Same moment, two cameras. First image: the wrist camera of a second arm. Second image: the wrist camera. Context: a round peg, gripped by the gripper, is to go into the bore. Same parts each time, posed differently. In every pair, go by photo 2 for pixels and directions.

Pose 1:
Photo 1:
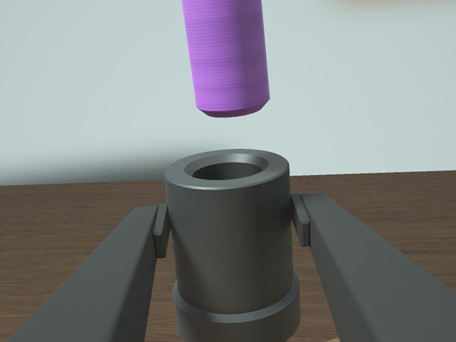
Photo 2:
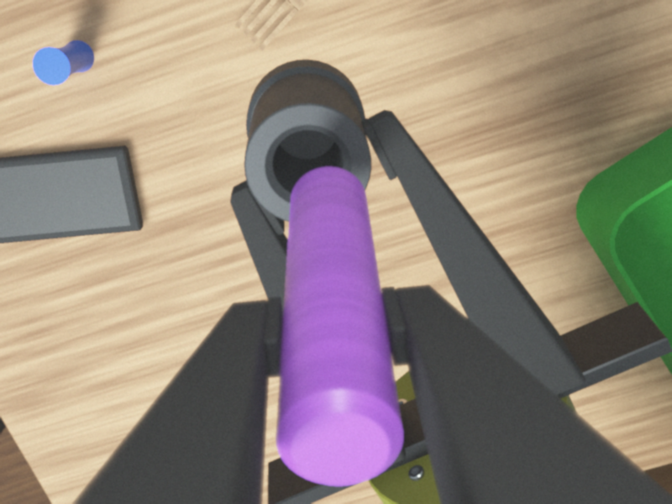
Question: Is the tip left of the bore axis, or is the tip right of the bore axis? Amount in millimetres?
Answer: 4.1 mm right
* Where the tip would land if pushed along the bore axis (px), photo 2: [326, 176]
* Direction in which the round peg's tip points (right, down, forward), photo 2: [-0.03, -0.48, 0.87]
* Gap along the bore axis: 14.5 mm

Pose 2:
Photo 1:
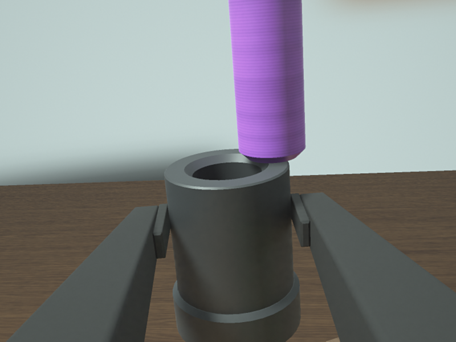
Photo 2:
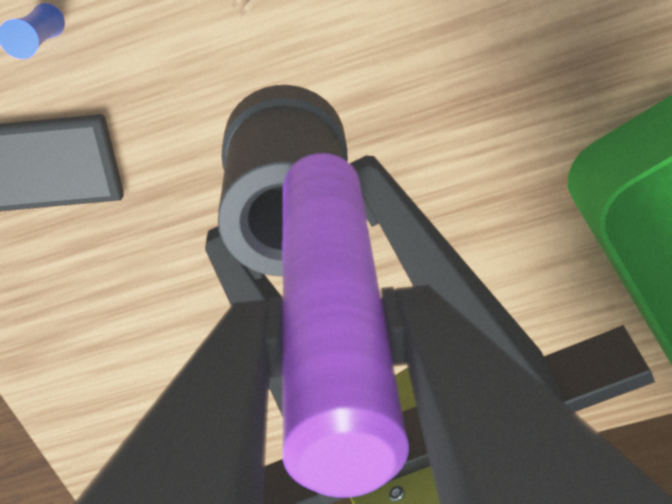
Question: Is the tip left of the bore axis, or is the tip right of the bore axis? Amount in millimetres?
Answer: 8.5 mm right
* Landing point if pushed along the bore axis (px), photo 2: [321, 183]
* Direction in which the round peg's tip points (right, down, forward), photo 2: [-0.06, -0.55, 0.83]
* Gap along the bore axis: 0.2 mm

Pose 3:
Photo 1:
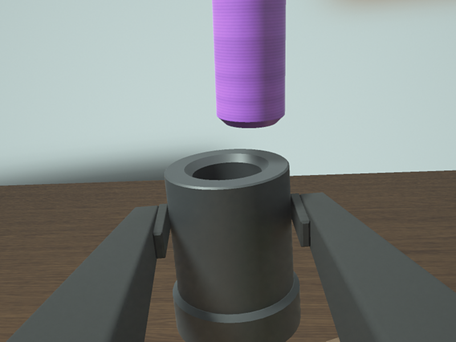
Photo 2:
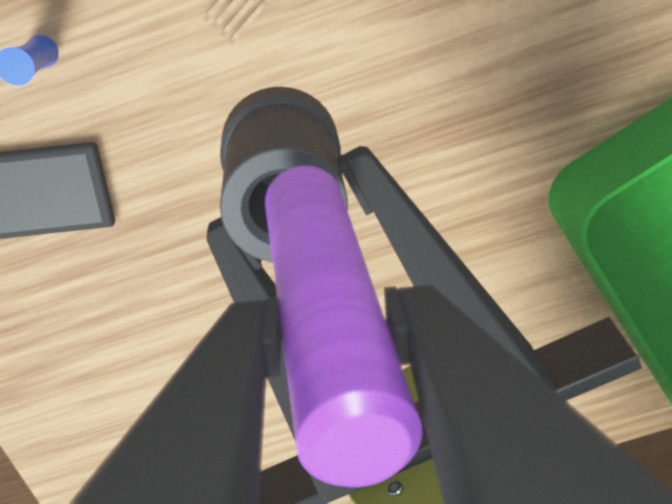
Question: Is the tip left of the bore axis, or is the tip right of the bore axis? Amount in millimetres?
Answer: 4.4 mm right
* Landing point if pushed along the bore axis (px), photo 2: [300, 180]
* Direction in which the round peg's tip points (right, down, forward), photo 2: [-0.14, -0.49, 0.86]
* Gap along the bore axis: 9.5 mm

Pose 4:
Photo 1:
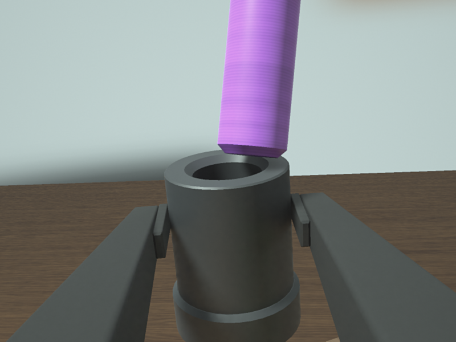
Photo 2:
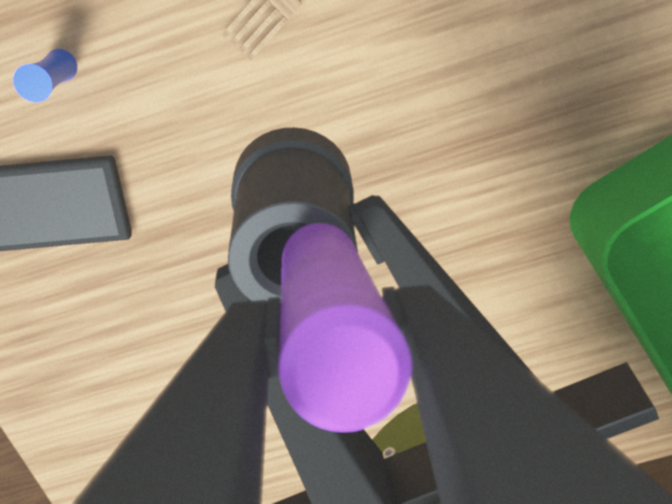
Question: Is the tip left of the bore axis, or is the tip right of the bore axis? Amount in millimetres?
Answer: 6.0 mm right
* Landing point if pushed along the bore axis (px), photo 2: [318, 253]
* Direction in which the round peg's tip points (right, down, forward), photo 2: [-0.07, -0.18, 0.98]
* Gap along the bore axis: 2.4 mm

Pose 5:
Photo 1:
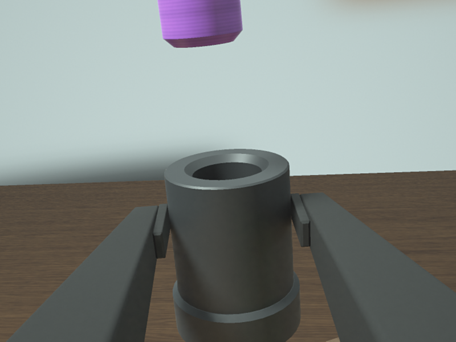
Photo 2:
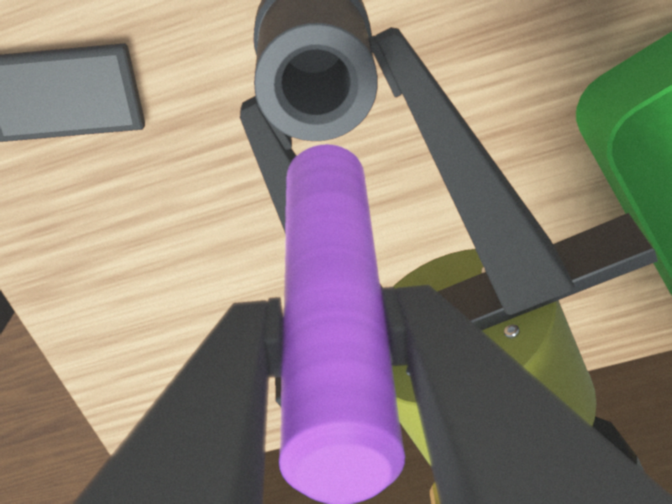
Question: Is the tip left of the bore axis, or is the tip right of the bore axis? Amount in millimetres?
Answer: 0.5 mm right
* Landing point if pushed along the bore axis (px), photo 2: [320, 116]
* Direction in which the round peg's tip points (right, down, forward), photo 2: [-0.04, -0.60, 0.80]
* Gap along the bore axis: 30.0 mm

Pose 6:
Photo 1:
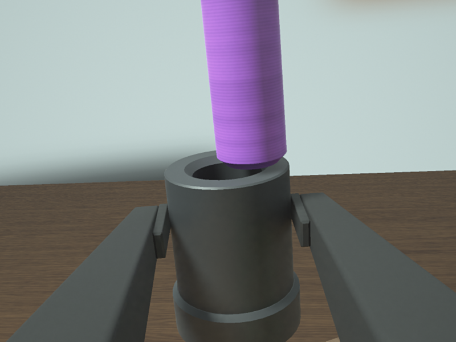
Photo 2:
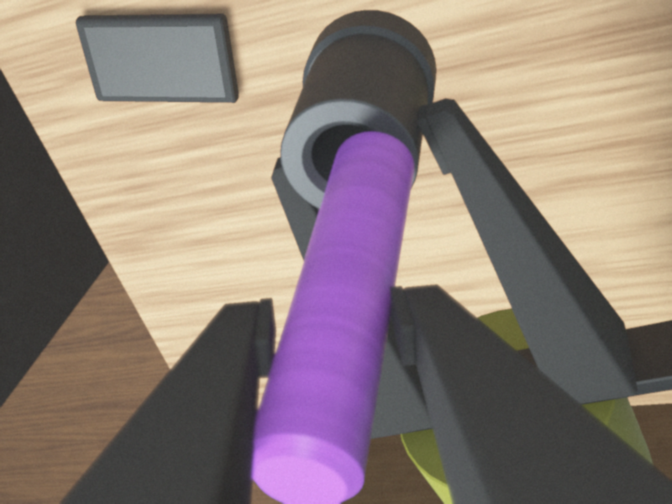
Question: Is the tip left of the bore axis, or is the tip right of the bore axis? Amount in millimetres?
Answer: 5.7 mm right
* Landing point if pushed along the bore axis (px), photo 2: [376, 157]
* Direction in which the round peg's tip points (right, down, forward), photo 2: [0.17, -0.66, 0.73]
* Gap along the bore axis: 1.1 mm
